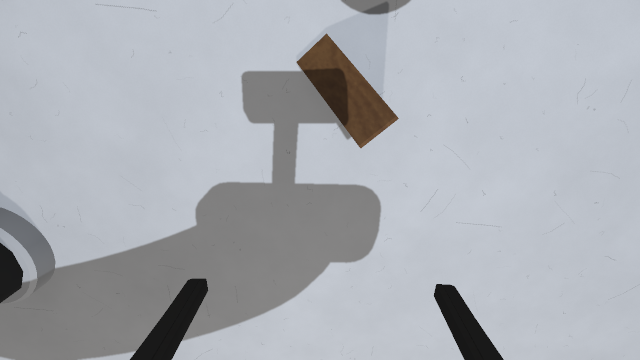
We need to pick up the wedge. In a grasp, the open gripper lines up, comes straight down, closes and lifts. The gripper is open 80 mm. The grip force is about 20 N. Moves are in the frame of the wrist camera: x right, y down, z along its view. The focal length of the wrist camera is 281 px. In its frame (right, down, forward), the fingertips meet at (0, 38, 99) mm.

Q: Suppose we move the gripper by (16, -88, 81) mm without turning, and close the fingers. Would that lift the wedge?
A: Yes.
